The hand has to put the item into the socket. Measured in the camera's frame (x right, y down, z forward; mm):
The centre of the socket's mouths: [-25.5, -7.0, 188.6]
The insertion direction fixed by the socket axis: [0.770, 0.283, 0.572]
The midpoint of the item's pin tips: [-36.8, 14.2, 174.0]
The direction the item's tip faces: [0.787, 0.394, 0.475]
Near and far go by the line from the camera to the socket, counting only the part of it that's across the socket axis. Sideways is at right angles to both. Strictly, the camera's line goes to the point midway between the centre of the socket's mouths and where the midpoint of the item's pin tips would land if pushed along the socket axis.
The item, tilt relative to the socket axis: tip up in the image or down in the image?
down
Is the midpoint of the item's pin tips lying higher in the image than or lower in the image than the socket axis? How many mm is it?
lower, 24.6 mm
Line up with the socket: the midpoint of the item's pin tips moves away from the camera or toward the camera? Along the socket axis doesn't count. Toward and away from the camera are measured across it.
away
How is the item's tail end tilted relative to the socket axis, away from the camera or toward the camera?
away
